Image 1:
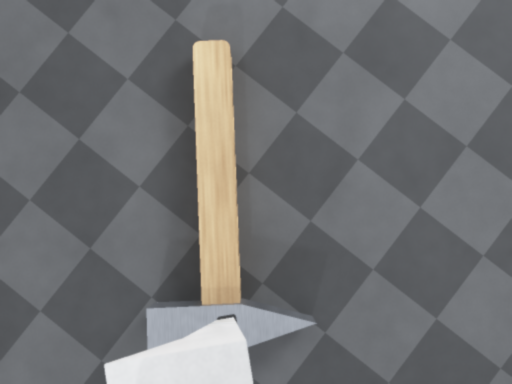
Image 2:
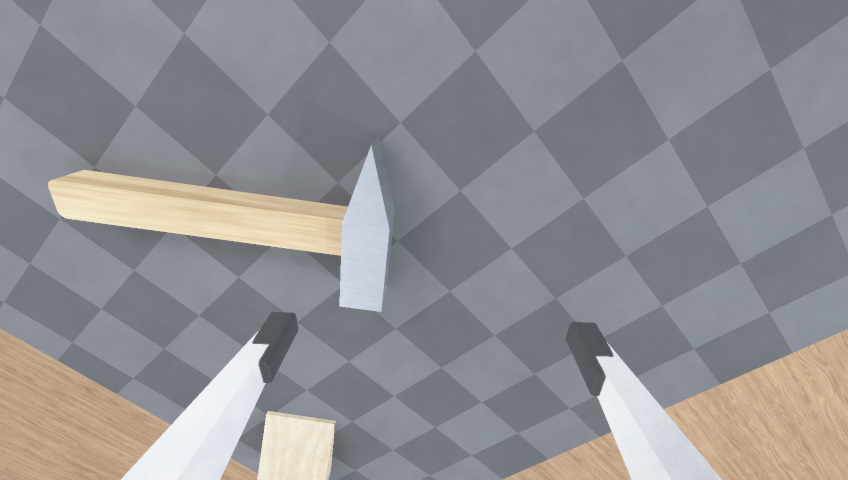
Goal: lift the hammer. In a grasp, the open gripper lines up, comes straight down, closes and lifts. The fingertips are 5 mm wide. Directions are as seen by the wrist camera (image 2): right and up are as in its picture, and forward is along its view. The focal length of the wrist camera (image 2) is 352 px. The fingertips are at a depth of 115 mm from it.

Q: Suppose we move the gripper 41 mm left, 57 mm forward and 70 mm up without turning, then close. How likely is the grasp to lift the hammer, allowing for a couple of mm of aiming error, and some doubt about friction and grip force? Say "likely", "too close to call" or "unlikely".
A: too close to call

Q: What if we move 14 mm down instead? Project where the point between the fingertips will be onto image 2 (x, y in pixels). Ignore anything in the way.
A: (431, 369)

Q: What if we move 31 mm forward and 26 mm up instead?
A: (429, 244)
